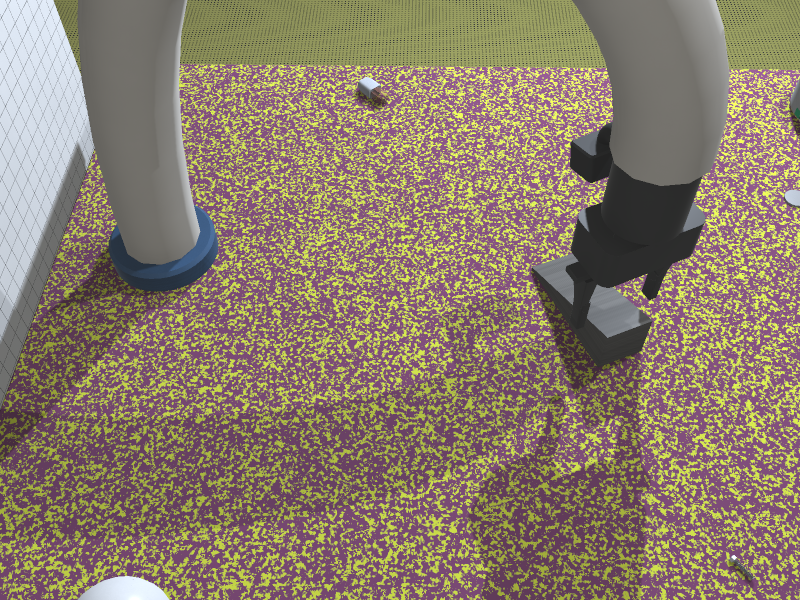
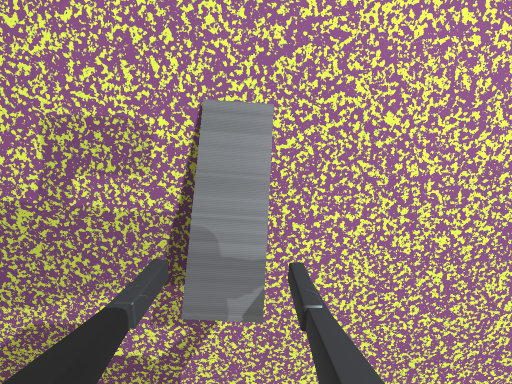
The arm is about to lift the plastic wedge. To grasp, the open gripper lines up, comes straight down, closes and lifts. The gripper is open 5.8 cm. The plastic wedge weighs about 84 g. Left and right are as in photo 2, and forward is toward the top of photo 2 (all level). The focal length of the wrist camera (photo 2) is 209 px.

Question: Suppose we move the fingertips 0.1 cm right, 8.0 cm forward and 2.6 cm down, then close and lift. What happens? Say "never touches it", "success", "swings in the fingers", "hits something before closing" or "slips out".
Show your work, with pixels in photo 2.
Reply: Open fingertips: [177, 105] and [286, 109]
Their height above the table: 1.0 cm
Way in: clear.
Between the pads: nothing. They close 0.4 cm short of it.
Answer: never touches it

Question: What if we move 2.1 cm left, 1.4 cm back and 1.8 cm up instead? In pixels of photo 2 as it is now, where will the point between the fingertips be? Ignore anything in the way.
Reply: [173, 325]

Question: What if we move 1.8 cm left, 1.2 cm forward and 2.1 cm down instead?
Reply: [201, 230]

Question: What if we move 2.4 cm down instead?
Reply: [232, 248]

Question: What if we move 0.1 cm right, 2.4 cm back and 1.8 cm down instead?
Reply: [235, 290]

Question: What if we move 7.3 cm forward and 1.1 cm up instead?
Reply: [220, 105]

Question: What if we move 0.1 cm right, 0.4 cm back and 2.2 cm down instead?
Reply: [234, 255]
